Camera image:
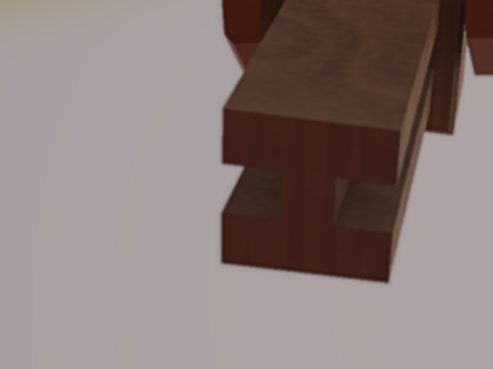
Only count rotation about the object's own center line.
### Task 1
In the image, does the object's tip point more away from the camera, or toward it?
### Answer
toward

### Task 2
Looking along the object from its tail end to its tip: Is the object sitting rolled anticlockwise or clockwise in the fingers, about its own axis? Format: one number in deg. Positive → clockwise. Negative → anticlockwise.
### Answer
-10

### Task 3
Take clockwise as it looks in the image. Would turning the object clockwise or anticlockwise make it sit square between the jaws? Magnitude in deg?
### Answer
anticlockwise, 10 deg

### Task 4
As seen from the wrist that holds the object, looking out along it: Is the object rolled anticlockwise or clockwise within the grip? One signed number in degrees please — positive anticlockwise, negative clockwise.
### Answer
10
